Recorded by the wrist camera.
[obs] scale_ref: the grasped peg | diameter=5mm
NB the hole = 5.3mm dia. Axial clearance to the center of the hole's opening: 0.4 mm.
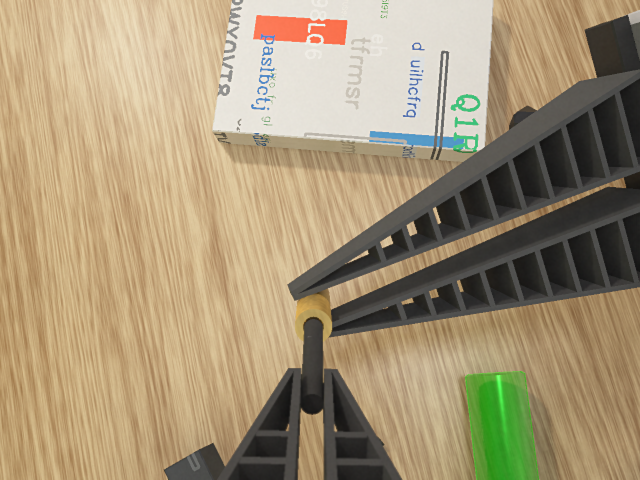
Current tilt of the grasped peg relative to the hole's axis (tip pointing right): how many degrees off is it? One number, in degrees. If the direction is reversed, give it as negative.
0
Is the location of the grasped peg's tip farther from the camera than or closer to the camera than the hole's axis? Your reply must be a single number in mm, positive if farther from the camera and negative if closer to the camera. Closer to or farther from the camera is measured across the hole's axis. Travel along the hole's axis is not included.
0.1
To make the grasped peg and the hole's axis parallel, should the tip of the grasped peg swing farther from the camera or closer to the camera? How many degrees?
6 degrees farther
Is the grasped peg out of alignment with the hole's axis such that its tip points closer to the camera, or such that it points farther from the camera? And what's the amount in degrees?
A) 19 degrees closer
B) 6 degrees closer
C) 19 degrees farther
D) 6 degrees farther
B
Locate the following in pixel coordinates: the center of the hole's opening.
(313, 326)
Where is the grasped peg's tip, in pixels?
(313, 327)
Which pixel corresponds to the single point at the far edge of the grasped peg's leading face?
(313, 336)
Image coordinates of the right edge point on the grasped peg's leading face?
(322, 327)
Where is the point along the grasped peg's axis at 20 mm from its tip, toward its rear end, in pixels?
(312, 364)
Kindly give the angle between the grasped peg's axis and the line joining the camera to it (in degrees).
26
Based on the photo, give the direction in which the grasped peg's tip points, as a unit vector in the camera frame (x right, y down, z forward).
[0.00, -0.30, 0.95]
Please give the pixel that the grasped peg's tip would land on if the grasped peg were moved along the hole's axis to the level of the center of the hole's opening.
(313, 327)
